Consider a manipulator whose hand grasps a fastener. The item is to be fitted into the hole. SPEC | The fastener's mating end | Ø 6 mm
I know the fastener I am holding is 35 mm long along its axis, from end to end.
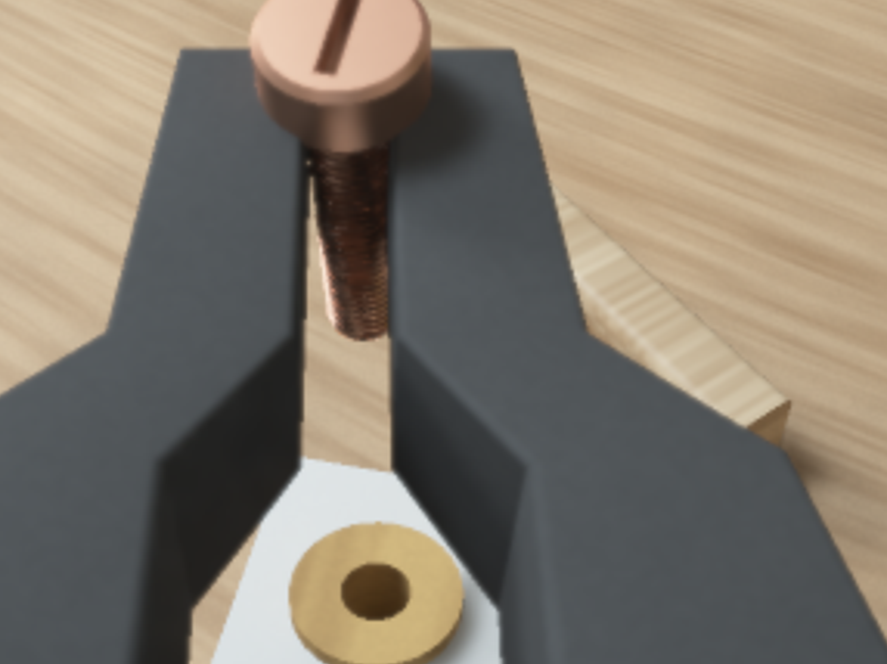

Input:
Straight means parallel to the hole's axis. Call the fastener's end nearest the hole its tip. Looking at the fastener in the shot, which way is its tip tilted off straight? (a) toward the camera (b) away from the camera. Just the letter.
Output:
b

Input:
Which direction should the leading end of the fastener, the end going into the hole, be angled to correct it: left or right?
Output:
left

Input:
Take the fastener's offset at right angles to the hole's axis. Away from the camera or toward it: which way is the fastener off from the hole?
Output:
away

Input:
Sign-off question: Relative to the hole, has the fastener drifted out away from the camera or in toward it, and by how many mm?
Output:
Out away from the camera, 7.0 mm
